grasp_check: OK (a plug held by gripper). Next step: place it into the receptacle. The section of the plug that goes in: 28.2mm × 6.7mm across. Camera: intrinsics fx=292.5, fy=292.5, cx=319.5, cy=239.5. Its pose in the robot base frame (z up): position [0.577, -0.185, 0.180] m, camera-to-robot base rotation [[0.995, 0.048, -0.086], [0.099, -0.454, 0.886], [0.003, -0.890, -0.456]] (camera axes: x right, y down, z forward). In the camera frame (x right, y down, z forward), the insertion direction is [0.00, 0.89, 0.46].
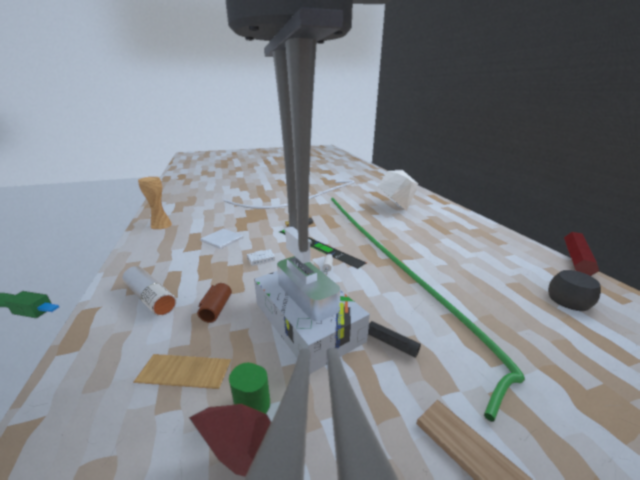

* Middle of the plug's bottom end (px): (297, 254)
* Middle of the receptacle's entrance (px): (301, 265)
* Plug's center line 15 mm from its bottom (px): (297, 237)
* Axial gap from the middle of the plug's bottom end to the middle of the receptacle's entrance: 9.6 mm
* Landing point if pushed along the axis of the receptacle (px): (298, 264)
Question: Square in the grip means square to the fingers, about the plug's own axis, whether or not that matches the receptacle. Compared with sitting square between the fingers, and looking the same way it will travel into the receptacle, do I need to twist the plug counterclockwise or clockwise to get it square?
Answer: clockwise
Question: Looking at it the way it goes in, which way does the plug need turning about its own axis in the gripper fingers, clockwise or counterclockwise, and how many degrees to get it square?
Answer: 17° clockwise
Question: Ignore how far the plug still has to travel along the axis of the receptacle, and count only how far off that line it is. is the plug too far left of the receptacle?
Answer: yes
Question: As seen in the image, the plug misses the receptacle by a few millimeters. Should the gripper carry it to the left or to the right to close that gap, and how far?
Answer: To the right, 2.5 mm
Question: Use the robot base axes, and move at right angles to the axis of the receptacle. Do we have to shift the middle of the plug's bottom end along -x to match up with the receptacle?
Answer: No
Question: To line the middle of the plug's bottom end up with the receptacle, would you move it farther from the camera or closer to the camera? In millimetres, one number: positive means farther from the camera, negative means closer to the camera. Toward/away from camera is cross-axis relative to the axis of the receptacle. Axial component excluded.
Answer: -1.0
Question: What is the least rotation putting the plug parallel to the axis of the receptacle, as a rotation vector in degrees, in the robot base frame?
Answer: [0, 0, 0]
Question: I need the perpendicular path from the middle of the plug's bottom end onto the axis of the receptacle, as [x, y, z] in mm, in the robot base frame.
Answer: [2.6, -0.5, 0.0]
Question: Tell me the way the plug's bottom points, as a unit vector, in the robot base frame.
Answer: [0.00, 0.00, -1.00]
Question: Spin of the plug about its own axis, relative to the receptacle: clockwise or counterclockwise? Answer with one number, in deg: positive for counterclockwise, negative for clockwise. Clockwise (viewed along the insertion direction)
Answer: -2
